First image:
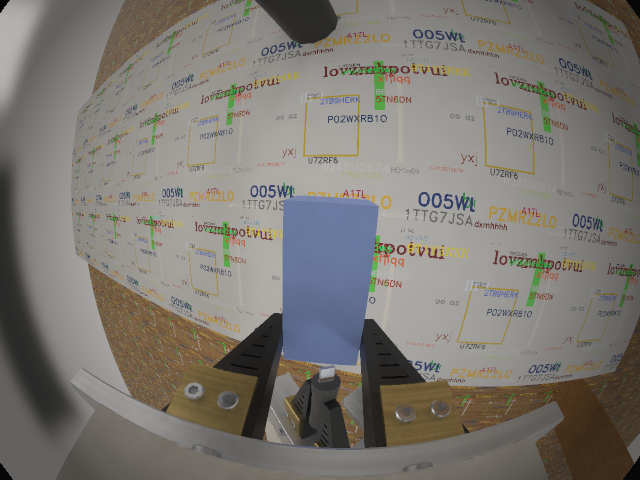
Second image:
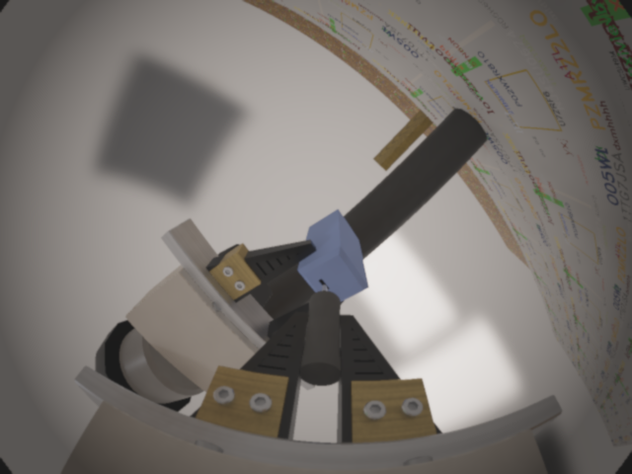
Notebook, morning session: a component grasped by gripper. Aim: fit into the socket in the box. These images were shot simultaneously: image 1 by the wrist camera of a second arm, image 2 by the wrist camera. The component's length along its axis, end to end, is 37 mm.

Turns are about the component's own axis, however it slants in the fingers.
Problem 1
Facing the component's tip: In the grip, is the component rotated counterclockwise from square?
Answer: No
